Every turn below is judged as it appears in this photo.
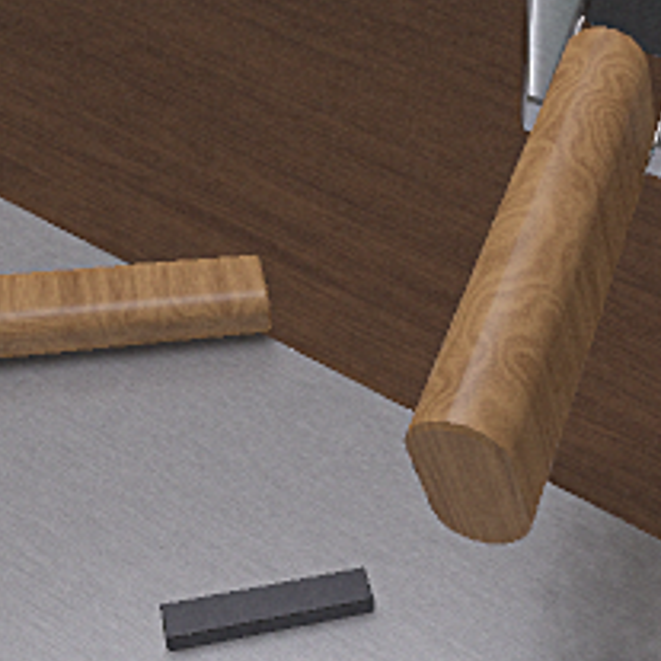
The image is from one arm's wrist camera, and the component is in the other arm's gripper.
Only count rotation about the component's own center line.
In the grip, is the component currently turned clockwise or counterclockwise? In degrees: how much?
Counterclockwise, 20 degrees
